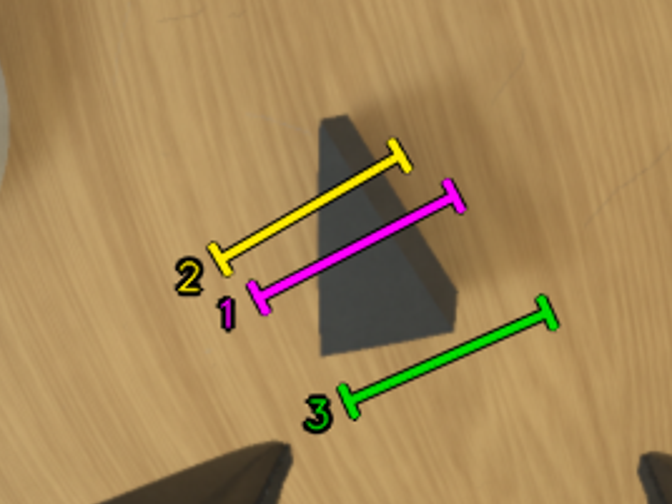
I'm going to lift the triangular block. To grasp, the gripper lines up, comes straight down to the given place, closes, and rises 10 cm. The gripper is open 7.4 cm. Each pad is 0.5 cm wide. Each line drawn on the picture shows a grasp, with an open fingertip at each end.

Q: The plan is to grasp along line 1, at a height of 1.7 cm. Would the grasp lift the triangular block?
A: Yes.
